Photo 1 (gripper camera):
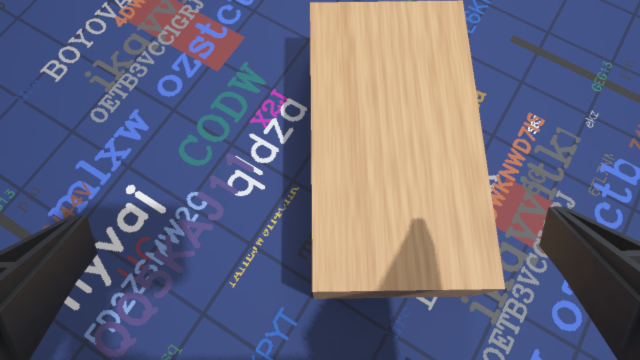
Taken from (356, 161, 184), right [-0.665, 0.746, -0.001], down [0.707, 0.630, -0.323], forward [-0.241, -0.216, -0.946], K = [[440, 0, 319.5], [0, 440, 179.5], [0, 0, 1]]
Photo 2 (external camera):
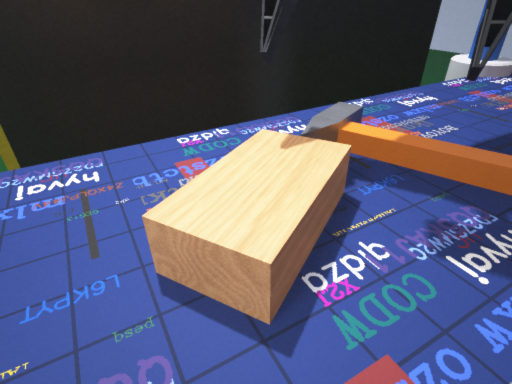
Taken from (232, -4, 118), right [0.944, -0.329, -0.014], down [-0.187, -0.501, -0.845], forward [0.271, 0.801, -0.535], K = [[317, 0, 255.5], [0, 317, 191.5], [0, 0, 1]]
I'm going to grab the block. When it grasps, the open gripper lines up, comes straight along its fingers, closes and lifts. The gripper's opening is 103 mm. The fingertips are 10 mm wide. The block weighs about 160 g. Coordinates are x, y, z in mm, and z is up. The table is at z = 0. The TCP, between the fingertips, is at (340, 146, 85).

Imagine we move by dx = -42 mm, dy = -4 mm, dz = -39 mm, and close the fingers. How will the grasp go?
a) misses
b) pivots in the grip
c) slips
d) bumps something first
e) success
a

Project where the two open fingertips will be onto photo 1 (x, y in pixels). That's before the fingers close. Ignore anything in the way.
(242, 158) and (547, 153)

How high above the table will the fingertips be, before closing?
46 mm

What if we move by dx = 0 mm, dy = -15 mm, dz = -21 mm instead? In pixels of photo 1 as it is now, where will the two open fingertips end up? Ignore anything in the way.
(96, 214) and (464, 208)
